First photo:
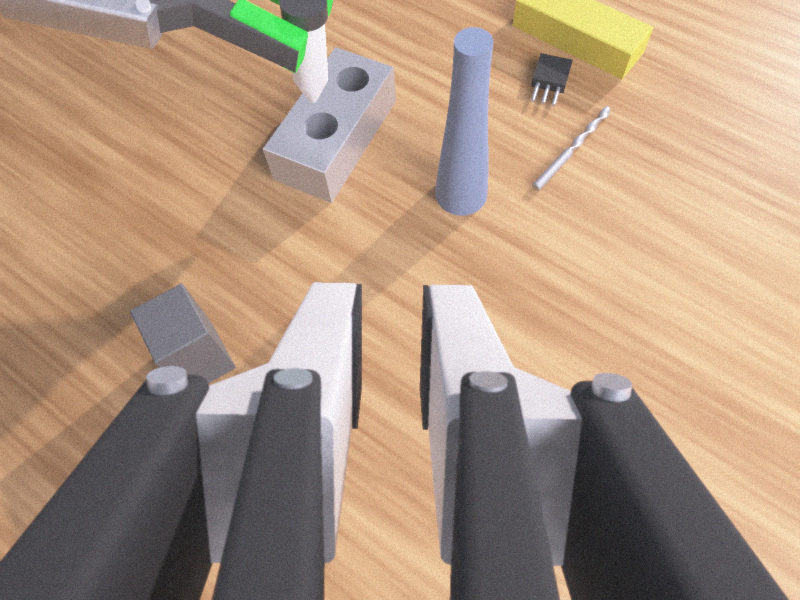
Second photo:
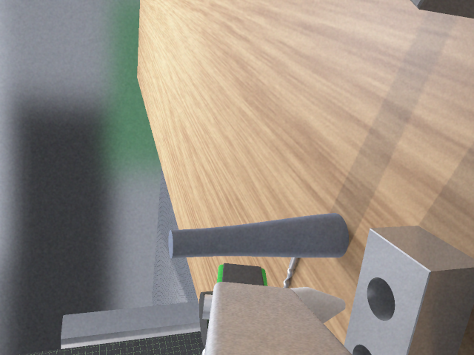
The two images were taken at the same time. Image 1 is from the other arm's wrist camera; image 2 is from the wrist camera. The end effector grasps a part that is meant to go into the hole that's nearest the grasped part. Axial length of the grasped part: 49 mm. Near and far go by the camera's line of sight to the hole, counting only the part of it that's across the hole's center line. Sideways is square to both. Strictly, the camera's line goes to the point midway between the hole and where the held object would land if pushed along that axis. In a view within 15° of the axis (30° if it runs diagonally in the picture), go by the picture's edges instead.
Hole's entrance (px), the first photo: [320, 125]
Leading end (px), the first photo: [313, 99]
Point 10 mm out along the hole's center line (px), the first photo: [317, 110]
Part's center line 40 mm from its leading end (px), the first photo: [305, 21]
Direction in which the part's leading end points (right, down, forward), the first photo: [-0.06, 0.44, 0.90]
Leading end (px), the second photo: [343, 304]
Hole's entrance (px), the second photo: [380, 298]
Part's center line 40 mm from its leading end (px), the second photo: [230, 316]
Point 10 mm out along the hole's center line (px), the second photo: [356, 301]
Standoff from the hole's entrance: 1.62 cm
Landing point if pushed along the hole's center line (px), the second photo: [382, 299]
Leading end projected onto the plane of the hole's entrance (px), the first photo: [318, 125]

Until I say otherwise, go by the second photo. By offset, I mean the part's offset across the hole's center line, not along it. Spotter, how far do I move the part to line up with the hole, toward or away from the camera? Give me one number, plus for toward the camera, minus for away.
-0.9 mm

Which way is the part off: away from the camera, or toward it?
toward

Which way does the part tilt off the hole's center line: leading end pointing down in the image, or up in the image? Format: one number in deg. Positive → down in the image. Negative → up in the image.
1

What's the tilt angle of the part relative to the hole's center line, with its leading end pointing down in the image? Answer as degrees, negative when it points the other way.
1

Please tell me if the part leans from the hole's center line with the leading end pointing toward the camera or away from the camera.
Toward

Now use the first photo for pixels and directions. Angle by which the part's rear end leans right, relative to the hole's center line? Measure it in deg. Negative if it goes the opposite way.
5
